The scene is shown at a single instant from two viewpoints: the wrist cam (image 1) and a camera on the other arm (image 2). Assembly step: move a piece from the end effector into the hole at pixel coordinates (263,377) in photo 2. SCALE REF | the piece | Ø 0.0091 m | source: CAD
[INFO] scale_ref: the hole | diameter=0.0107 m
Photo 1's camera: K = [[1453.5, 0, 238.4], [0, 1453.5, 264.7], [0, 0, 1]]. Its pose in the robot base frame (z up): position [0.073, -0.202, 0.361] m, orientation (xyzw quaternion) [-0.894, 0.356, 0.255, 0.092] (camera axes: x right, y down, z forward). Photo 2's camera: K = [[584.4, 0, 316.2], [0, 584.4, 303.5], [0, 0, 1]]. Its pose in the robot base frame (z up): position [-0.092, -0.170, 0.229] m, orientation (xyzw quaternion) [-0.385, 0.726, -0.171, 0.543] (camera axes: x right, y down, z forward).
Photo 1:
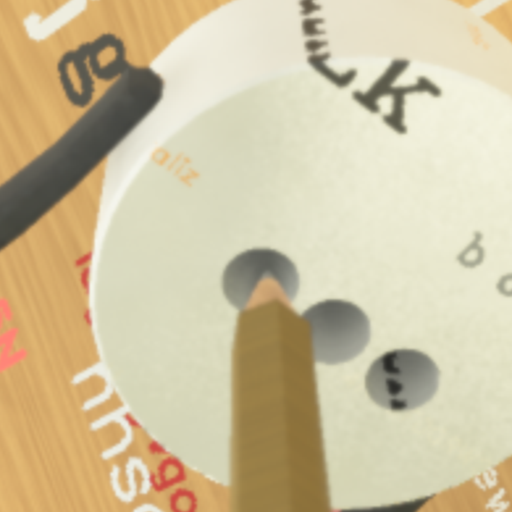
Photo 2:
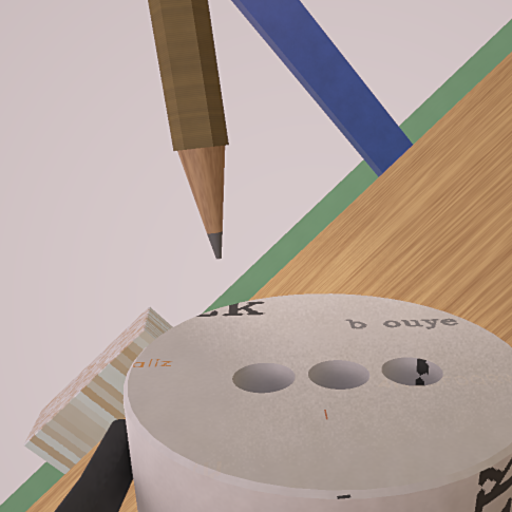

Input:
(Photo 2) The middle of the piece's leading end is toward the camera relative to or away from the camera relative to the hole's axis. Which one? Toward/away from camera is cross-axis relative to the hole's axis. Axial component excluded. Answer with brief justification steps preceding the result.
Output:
Photo 2: leading end at [218, 258], hole at [263, 377]
Photo 1: leading end at [267, 275], hole at [260, 282]
Let g be the gap along the axis, d the offset away from photo 2's camera, and s the offset to the right in photo 2
s ≈ -6.8 mm
In photo 2 it looks 20.6 mm out along the axis: 0.88 g + 0.48 d + 0.02 s = 20.6
In photo 1 it looks -0.8 mm out along the axis: 0.5 g - 0.66 d + 0.55 s = -0.8
Solving: g = 18.4 mm, d = 9.5 mm
Final answer: Away
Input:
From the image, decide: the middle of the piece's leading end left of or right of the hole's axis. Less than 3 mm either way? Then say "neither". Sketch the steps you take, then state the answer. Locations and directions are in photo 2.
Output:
Leading end at [218, 258], hole at [263, 377]
Gap along the axis ≈ 18.4 mm
Pushed straight in, it lands at [224, 354]
Its miss has a component of 38.7 px left
Scale that way ≈ 5.69 px/mm
Offset = 38.7 / 5.69 = 6.8 mm
Final answer: Left
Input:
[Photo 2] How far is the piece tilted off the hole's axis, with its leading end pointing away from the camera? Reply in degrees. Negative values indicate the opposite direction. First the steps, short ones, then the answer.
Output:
If it were straight, the piece would be seen about 73° from end-on
It's seen about 80° from end-on
Its tail end leans 80 - 73 = 7° away from the camera, so its leading end points toward the camera
Final answer: -7
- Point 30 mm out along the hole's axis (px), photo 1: [267, 410]
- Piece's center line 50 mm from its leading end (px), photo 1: [277, 479]
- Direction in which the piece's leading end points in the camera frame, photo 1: [0.00, -0.35, 0.94]
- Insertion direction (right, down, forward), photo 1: [-0.01, -0.49, 0.87]
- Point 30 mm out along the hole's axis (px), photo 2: [258, 202]
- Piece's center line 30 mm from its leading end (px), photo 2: [189, 74]
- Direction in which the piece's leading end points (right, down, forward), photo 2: [0.11, 0.96, 0.27]
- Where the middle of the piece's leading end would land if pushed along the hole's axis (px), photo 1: [263, 205]
